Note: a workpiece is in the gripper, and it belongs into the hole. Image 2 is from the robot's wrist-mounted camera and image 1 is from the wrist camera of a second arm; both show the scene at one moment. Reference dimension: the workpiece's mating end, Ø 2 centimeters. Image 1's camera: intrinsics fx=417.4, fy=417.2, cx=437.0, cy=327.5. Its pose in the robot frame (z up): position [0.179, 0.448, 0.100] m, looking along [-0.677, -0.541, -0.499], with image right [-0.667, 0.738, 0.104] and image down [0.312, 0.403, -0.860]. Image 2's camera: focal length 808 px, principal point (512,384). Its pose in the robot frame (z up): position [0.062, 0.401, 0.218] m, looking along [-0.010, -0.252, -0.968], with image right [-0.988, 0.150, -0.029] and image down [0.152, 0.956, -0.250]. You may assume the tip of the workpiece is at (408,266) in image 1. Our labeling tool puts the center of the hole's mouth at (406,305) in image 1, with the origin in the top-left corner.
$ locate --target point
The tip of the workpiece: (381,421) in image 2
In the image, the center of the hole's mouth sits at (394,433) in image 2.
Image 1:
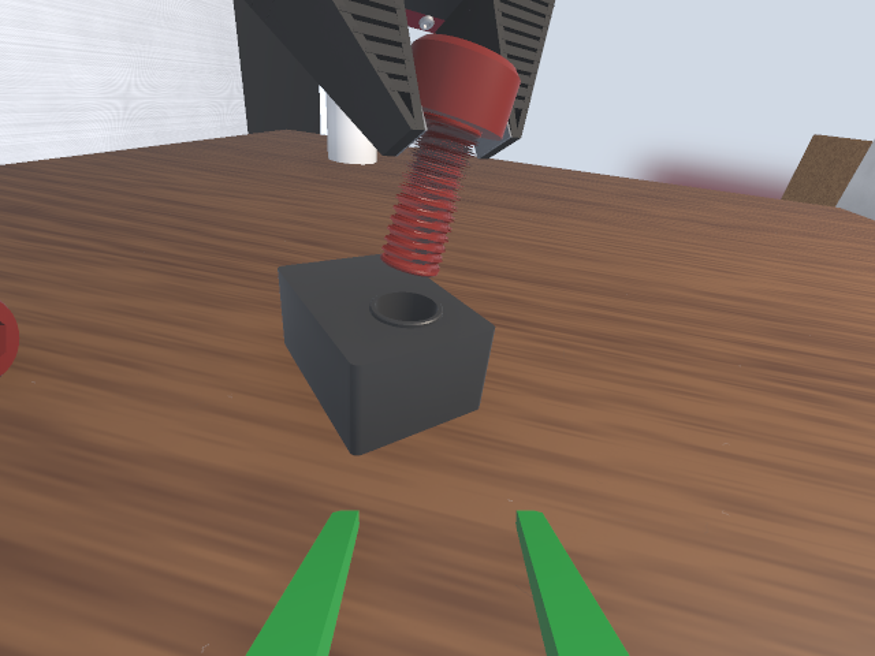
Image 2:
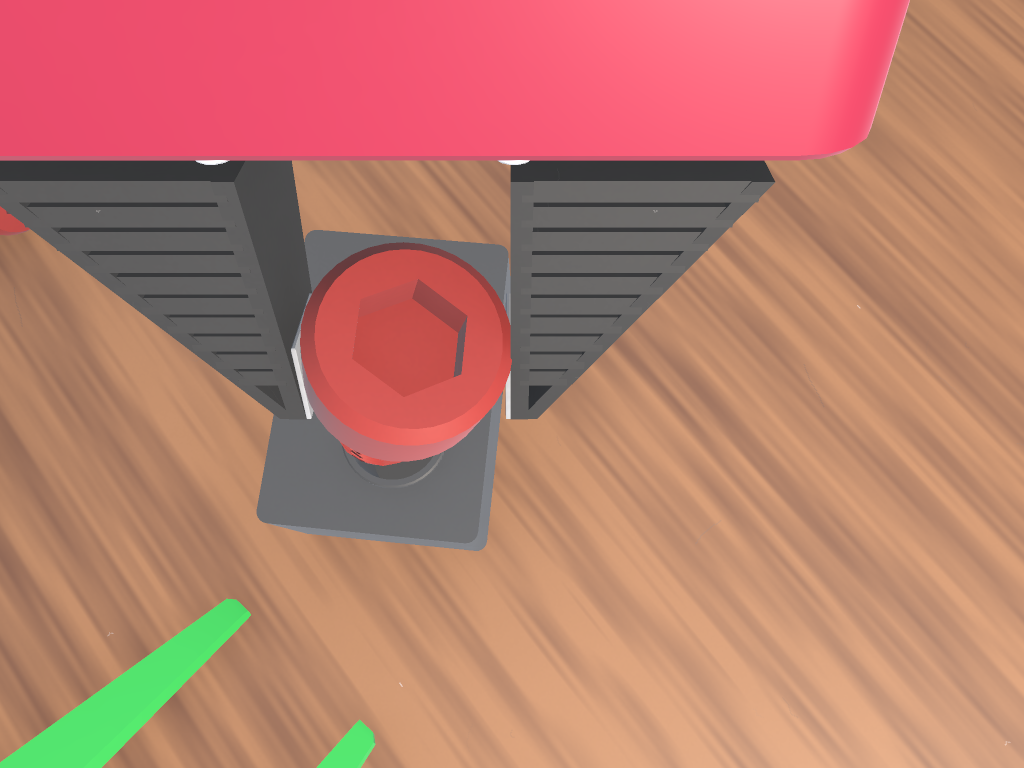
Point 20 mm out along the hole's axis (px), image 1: (410,249)
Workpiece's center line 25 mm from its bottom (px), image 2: (390,393)
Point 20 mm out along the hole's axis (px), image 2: (377,415)
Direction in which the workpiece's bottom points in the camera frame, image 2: [-0.22, 0.24, 0.94]
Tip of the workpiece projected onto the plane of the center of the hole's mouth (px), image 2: (392,433)
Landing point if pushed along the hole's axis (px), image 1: (405,305)

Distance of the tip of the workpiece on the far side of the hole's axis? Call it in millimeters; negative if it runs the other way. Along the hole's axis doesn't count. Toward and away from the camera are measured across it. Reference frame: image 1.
-0.1

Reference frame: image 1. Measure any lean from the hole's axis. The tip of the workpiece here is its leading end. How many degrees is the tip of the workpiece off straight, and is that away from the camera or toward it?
9°, toward the camera

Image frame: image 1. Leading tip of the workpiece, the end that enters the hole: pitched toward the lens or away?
Toward the lens

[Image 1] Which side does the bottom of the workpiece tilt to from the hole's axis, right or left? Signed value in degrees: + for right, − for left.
-11

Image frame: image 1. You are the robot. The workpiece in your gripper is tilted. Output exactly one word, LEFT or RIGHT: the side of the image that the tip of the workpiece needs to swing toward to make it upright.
RIGHT

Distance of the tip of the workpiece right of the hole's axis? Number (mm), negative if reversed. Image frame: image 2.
-0.3

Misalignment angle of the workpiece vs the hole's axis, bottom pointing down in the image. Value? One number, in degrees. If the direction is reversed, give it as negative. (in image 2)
0
